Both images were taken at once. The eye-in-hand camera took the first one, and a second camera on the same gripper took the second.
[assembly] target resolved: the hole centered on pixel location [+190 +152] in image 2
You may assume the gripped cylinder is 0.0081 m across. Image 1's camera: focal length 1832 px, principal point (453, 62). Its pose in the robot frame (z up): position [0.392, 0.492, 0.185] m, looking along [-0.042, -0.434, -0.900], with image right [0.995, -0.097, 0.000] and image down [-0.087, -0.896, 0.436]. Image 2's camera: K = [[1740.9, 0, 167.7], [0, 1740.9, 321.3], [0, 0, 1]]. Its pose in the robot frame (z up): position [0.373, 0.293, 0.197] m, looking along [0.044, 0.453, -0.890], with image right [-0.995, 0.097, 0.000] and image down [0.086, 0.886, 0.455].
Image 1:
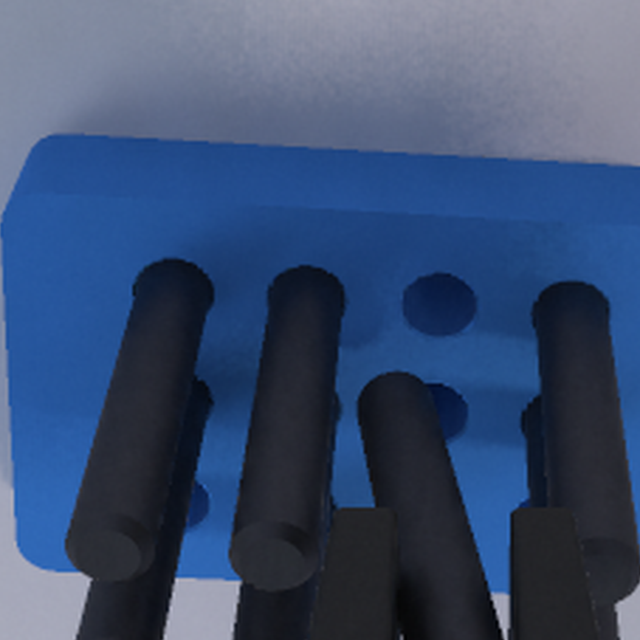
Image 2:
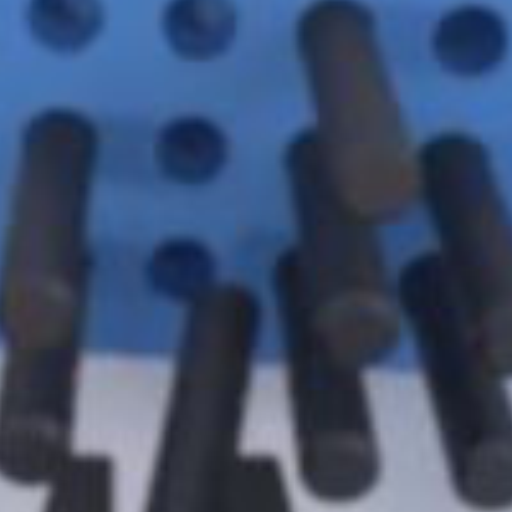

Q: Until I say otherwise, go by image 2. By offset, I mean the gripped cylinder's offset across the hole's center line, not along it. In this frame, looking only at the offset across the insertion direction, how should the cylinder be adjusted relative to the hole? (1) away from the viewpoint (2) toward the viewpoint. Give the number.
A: 2
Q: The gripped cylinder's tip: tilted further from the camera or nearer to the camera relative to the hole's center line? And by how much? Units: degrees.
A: Nearer, 10°
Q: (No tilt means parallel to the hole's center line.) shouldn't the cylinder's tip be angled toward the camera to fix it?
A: no
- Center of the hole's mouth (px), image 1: (431, 415)
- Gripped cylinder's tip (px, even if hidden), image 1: (393, 402)
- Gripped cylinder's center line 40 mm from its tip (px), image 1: (445, 611)
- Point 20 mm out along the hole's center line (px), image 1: (429, 531)
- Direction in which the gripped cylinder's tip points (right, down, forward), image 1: [-0.14, -0.26, 0.95]
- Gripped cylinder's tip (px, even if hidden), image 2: (226, 304)
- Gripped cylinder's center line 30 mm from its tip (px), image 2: (190, 493)
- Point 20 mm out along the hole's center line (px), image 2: (193, 224)
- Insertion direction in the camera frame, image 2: [0.00, -0.46, 0.89]
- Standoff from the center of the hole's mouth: 14 mm
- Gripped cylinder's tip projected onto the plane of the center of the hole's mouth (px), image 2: (222, 250)
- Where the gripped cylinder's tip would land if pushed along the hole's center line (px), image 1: (397, 326)
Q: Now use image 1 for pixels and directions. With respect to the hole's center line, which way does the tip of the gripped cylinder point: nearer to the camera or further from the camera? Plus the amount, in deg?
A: Further, 11°
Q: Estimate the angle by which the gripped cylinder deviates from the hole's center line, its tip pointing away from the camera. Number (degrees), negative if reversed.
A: 11
